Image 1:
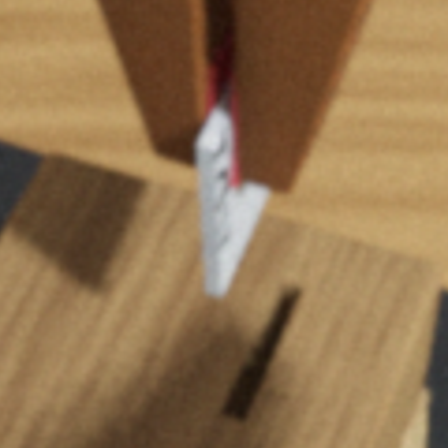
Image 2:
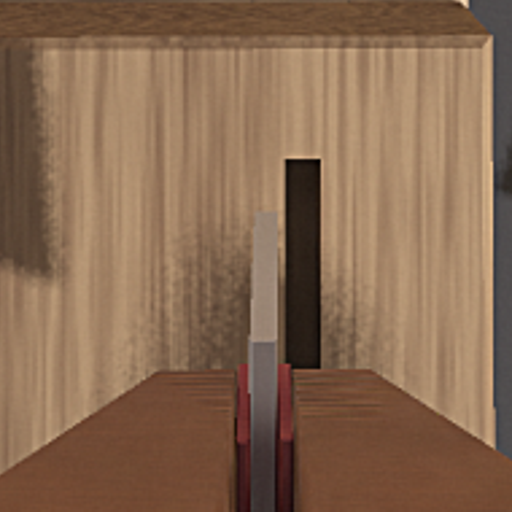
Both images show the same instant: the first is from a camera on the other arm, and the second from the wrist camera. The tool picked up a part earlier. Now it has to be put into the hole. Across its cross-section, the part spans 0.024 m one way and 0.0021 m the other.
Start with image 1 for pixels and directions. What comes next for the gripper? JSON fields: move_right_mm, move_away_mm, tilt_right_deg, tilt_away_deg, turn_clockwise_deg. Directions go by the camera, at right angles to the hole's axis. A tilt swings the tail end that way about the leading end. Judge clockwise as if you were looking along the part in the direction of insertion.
{"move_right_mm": 3.3, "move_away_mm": -2.1, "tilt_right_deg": 2, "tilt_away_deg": 5, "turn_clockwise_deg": 0}
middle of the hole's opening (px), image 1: [263, 349]
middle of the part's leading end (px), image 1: [245, 225]
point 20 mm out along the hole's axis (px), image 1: [268, 262]
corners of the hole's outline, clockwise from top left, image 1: [280, 280], [304, 288], [245, 422], [219, 414]
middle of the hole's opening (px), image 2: [302, 283]
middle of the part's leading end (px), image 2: [266, 338]
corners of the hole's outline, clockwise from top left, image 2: [283, 159], [320, 159], [320, 407], [284, 408]
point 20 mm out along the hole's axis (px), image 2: [306, 334]
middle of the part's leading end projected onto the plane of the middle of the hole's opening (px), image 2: [265, 273]
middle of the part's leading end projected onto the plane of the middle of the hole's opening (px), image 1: [240, 336]
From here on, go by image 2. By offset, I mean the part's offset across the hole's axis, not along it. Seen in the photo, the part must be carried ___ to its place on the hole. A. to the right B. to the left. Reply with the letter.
A
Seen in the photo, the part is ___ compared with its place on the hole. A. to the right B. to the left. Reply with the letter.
B
